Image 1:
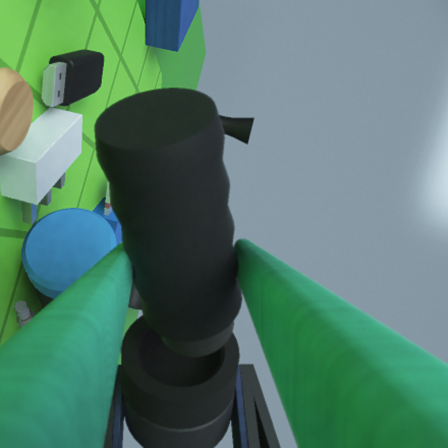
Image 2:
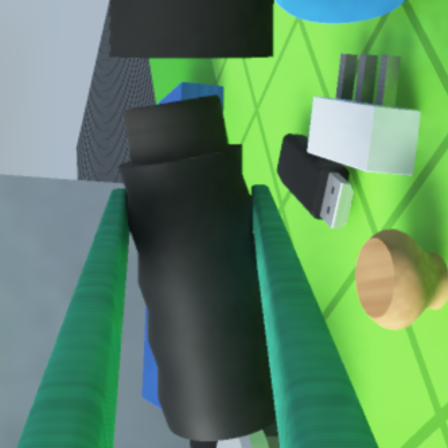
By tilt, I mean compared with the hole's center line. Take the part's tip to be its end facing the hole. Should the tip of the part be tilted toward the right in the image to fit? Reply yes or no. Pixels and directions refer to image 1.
no

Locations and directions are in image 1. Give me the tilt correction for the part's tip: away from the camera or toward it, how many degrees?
Toward the camera, 5°

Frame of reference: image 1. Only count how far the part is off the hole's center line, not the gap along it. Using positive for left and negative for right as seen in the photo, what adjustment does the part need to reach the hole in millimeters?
+4 mm

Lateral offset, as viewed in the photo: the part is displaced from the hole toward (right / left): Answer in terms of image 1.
Right

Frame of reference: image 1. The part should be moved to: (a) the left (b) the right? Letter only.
a
